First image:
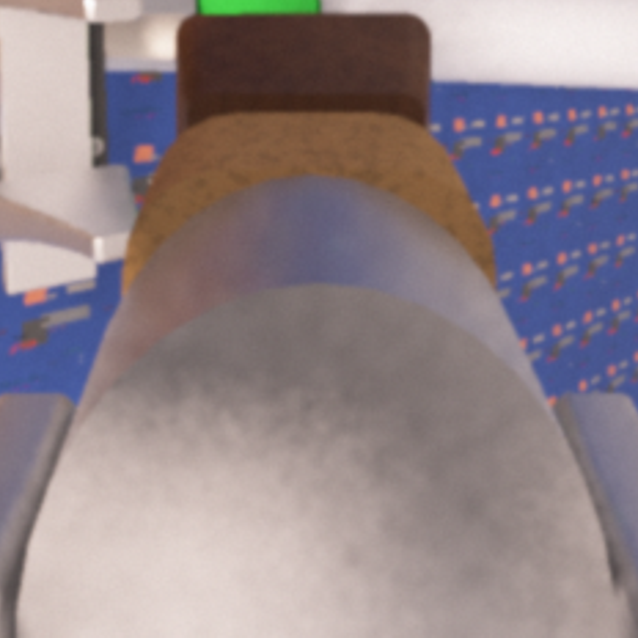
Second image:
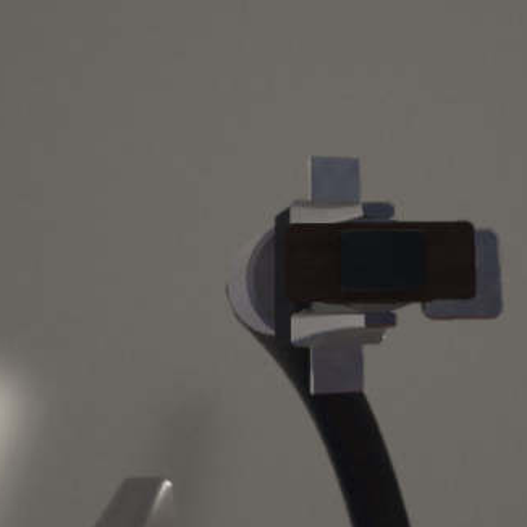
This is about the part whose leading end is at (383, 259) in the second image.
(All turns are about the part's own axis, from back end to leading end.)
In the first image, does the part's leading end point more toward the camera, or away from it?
away

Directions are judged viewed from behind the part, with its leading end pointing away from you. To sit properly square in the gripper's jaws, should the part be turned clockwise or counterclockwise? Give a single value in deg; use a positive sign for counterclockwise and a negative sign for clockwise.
0
